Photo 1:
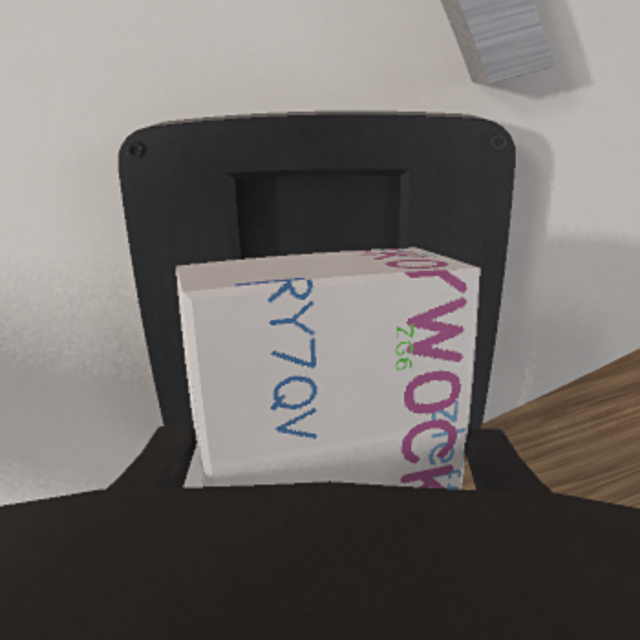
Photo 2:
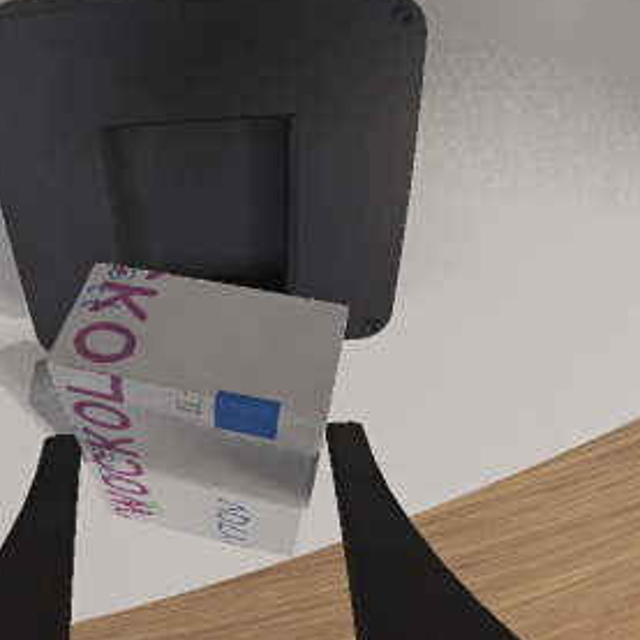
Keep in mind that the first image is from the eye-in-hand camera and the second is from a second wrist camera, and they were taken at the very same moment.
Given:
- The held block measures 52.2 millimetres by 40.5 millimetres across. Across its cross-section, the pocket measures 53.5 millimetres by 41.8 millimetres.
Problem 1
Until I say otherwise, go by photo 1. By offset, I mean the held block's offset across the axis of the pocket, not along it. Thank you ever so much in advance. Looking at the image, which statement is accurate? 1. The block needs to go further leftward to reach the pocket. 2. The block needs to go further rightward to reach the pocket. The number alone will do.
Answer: 2
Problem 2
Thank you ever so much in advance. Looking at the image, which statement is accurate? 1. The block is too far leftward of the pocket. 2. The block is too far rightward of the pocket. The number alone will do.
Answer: 1
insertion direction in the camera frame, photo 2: [-0.02, -0.69, 0.73]
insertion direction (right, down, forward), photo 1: [0.01, -0.53, 0.85]
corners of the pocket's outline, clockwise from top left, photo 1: [233, 180], [401, 177], [394, 363], [249, 365]
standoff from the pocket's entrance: 54.9 mm
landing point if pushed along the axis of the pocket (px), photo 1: [315, 285]
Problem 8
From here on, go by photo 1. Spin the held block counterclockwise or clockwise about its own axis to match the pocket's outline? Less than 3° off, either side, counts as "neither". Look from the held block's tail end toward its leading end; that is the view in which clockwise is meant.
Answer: neither
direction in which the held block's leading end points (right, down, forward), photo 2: [0.29, -0.78, 0.56]
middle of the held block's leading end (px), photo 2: [224, 375]
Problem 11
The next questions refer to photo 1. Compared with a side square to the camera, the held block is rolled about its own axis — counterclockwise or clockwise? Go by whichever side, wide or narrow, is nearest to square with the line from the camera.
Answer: clockwise
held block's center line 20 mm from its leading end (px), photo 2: [193, 470]
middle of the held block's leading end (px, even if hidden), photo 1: [306, 400]
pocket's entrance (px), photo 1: [319, 276]
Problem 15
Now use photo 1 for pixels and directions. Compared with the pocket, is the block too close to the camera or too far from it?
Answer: Too far
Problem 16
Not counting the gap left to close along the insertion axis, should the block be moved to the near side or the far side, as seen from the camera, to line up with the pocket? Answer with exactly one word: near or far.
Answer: near
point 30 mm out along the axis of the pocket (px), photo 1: [316, 326]
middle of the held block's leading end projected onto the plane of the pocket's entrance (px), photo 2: [210, 215]
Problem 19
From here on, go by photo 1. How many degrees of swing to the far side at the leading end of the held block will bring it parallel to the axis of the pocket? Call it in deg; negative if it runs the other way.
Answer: -11
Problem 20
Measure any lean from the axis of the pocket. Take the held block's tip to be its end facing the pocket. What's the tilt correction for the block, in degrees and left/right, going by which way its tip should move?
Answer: 17° right
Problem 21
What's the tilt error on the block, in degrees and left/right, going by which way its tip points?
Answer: 17° left
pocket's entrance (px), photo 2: [206, 224]
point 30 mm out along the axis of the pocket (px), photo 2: [212, 300]
